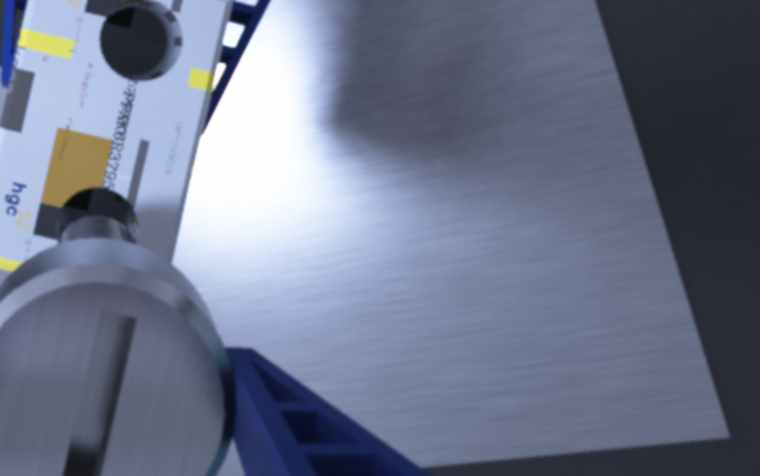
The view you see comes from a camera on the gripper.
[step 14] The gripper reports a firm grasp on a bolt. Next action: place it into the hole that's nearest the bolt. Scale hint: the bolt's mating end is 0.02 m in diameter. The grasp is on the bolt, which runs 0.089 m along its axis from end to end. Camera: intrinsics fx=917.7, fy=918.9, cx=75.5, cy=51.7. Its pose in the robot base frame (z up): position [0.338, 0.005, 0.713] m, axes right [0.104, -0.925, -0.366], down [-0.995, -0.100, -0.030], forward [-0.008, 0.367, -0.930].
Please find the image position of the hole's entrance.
(97, 228)
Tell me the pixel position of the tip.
(96, 256)
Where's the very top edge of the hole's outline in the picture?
(97, 187)
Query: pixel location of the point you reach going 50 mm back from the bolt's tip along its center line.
(96, 322)
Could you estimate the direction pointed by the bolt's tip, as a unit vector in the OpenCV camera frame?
[0.02, -0.01, 1.00]
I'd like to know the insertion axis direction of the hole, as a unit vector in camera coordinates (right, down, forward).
[0.02, -0.01, 1.00]
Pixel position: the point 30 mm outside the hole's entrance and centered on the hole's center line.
(97, 256)
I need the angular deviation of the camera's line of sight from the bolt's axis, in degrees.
13°
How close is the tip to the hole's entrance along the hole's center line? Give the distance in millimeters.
Unclear from nearly end-on: probably 7 to 31 mm. A look from the side would settle it.
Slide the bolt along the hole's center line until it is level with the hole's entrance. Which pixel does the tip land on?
(96, 242)
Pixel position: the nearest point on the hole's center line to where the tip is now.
(97, 242)
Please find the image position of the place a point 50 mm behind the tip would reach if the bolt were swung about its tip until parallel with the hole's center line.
(96, 322)
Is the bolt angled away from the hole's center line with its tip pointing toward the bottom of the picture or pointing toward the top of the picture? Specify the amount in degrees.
0°
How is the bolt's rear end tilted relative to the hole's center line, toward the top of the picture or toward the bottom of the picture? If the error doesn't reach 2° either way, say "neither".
neither
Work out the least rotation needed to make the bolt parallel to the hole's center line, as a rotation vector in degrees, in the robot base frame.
[0, 0, 0]
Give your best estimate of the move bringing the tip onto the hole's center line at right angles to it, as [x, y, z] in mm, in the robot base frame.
[3.4, 0.2, 0.1]
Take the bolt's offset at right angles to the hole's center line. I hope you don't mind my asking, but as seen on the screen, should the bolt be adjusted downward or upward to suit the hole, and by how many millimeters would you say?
Upward, 3.4 mm
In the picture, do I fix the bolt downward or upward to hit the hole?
Fix it upward in the picture.
